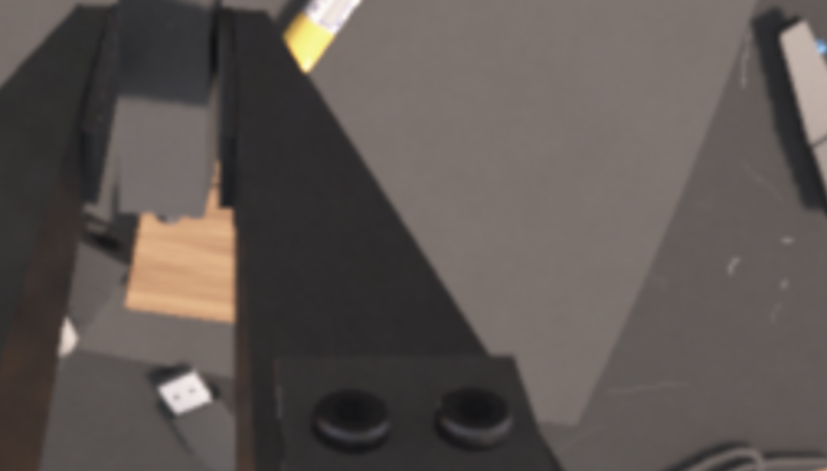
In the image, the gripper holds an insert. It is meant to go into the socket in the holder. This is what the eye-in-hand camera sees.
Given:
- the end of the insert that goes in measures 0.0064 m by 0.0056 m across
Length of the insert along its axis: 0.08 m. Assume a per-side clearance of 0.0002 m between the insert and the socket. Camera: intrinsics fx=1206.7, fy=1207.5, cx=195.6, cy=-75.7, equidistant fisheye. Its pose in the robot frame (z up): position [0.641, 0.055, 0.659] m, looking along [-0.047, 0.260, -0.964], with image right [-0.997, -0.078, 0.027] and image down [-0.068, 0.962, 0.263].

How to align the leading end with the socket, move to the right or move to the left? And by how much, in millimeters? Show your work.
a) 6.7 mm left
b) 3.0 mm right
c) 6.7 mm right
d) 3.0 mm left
Leading end at (168, 219), socket at (104, 237)
Gap along the axis ≈ 8.2 mm
Pushed straight in, it lands at (142, 258)
Its miss has a component of 43.2 px to the right
Scale that way ≈ 6.43 px/mm
Offset = 43.2 / 6.43 = 6.7 mm
Final answer: a
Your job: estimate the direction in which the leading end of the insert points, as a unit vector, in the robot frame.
[-0.05, 1.00, -0.02]
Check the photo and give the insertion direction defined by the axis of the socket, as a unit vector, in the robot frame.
[0.45, 0.89, 0.02]
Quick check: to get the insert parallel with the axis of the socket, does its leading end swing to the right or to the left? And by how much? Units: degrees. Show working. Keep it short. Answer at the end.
Leading end at (168, 219)
30 mm back along its center line: (172, 38)
If it were straight, that would be at (272, 61)
The difference has a component of 96.7 px to the left
At about 6.89 px/mm, that's 96.7 / 6.89 = 14.0 mm
Its tail end leans asin(14.0 / 30) = 28° that way, so its leading end points to the right
Final answer: Left, 28°
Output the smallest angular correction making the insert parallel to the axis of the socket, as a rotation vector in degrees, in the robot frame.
[3, 0, -30]
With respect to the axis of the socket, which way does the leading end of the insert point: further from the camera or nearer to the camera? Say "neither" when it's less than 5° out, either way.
Further
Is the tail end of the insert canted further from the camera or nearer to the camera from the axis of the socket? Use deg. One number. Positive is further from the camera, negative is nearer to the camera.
-11
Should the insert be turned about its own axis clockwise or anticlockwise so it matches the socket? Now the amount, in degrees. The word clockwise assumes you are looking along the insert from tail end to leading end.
Can't tell exactly from this view: somewhere between 15° clockwise and 21° anticlockwise. I'd look again from closer, or from another side.
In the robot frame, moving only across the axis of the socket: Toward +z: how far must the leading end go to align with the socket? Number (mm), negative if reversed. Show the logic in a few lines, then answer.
Move to the right ≈ -6.7 mm, along [-0.87, 0.43, 0.26]
Move further from the camera ≈ -0.9 mm, along [-0.22, 0.14, -0.97]
z: -6.7 × 0.26 + -0.9 × -0.97 = -0.9 mm
Final answer: -0.9
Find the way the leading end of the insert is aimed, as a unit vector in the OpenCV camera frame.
[-0.02, 0.96, 0.28]
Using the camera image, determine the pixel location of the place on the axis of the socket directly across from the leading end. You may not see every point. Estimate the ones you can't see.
(130, 197)
